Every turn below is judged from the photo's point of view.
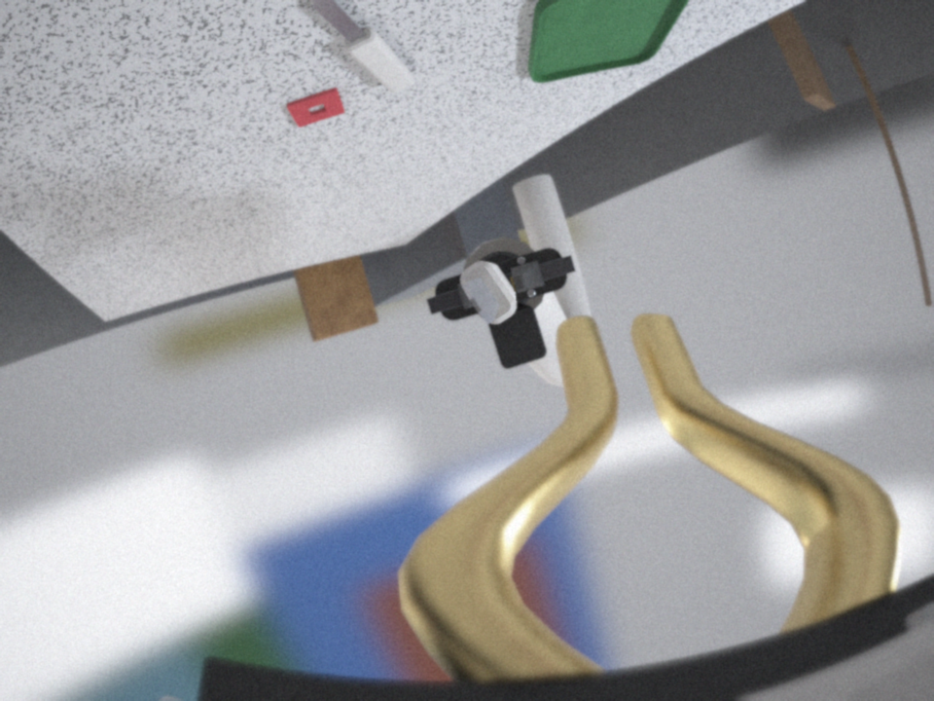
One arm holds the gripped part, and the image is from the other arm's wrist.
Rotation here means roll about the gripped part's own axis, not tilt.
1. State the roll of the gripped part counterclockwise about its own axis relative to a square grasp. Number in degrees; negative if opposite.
18
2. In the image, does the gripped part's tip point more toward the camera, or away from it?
toward
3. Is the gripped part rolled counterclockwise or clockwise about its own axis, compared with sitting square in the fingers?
counterclockwise
